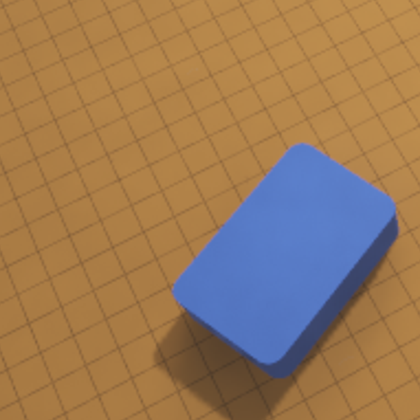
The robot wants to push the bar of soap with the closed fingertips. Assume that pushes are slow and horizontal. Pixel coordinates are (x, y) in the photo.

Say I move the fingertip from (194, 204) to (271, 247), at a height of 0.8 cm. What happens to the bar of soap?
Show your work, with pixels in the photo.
In the photo, it goes mostly right.
The center of mass is at (291, 258). Projected to the push's height, it's at (292, 262).
The push's line passes through the center of mass.
Pushing right, through the center of mass, slides it with almost no turn.
Answer: It slides along with almost no turn.
